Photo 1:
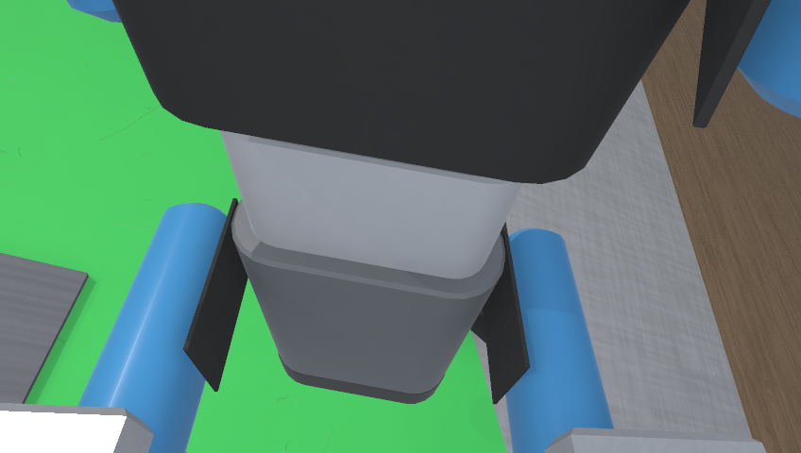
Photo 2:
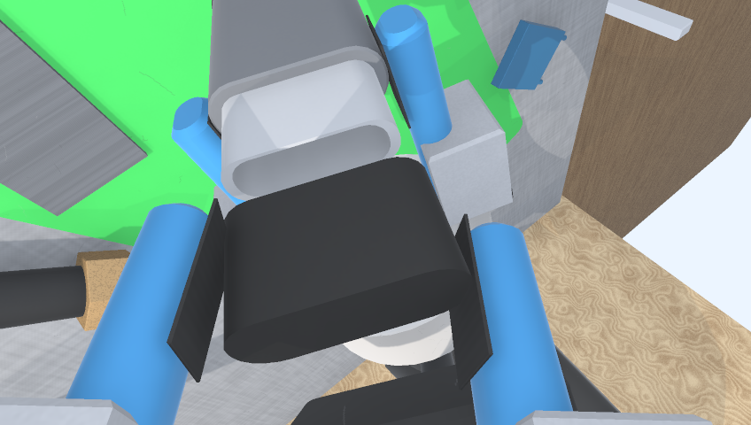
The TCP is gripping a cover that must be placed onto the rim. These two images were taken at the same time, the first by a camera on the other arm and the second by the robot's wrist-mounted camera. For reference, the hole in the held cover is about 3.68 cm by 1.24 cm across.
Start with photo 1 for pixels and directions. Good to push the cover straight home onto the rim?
Not yet. Move the cover 4.8 mm away from the camera. Then guide it straight on.

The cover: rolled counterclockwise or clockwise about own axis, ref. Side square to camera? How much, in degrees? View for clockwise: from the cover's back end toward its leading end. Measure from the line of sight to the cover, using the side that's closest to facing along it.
clockwise, 8°

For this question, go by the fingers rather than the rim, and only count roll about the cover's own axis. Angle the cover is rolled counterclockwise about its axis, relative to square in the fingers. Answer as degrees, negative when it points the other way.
17
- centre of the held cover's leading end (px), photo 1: [377, 95]
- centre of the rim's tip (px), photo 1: [376, 124]
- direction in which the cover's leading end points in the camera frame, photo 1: [-0.09, 0.57, 0.81]
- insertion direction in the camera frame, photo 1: [-0.09, 0.57, 0.81]
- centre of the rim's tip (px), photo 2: [312, 162]
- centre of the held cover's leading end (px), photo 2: [328, 205]
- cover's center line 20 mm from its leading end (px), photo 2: [346, 295]
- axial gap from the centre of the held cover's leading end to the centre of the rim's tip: 7.8 mm
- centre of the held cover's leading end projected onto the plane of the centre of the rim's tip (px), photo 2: [322, 177]
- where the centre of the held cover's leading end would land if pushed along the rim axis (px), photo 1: [374, 155]

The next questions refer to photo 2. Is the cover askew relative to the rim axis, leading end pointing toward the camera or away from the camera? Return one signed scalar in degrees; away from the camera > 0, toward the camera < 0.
0

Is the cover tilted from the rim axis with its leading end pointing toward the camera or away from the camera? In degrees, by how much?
0°
